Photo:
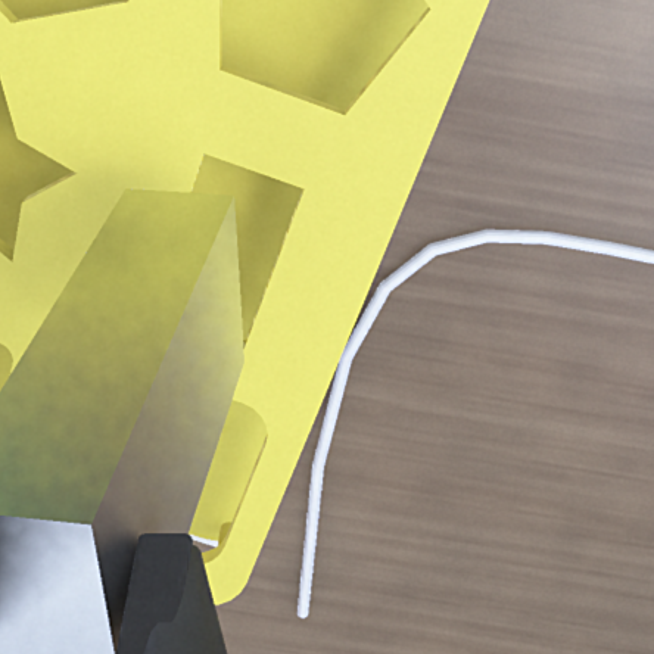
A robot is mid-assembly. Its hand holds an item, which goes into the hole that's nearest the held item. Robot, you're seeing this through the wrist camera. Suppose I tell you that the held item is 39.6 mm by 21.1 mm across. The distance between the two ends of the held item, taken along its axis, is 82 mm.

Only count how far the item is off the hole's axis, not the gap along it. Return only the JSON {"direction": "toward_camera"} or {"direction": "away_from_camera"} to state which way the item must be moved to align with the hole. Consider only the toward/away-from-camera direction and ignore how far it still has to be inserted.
{"direction": "away_from_camera"}
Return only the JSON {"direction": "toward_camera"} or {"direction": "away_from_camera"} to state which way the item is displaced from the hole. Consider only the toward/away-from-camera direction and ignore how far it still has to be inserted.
{"direction": "toward_camera"}
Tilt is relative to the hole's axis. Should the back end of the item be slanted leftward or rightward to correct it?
It should be slanted rightward.
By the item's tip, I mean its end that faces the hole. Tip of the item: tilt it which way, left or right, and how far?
3.5° to the left
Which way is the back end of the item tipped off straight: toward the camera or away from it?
The back end is tipped away from the camera.
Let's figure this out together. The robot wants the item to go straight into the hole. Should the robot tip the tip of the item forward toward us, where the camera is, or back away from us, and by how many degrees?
Back away from us, 13.4 degrees.
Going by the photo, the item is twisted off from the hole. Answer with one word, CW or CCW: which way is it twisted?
CCW
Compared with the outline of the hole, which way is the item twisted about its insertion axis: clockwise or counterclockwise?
It's twisted counterclockwise.
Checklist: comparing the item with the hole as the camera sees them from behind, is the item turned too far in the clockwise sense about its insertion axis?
No
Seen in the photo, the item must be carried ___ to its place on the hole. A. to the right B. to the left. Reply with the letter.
A
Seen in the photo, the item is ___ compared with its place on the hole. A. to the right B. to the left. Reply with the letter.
B
